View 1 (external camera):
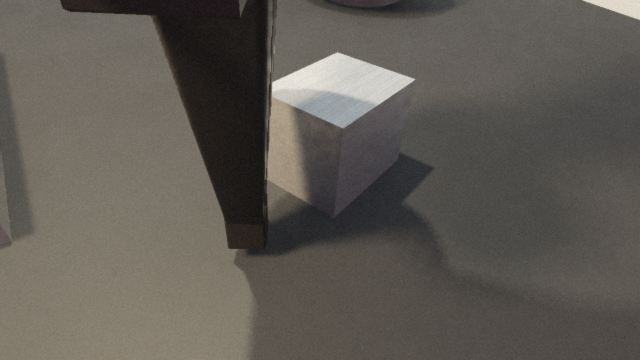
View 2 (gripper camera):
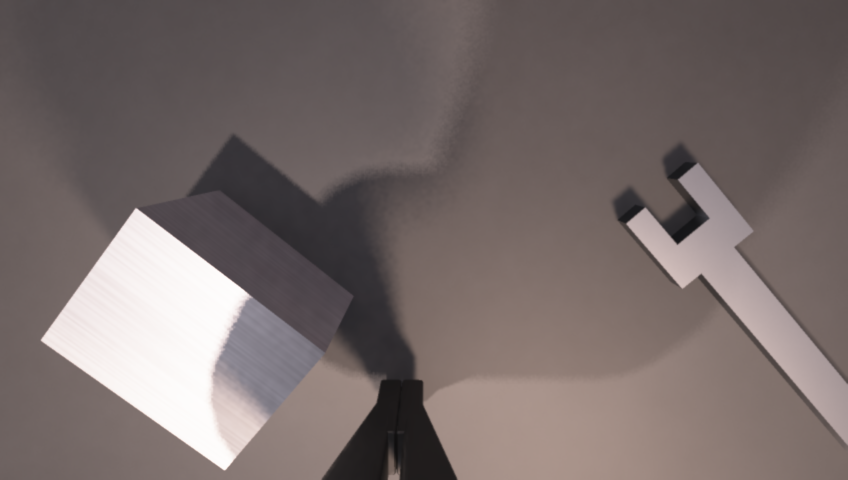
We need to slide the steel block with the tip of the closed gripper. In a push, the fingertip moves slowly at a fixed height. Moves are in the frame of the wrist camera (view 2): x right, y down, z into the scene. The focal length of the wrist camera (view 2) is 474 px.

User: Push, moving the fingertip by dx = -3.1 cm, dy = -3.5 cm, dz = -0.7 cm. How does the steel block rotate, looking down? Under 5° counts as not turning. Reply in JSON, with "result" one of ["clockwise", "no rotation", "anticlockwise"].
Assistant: {"result": "anticlockwise"}

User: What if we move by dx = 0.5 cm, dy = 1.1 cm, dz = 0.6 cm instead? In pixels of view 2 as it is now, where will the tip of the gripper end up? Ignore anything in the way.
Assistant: (415, 419)

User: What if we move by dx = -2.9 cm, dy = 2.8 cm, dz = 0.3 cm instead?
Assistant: (327, 466)
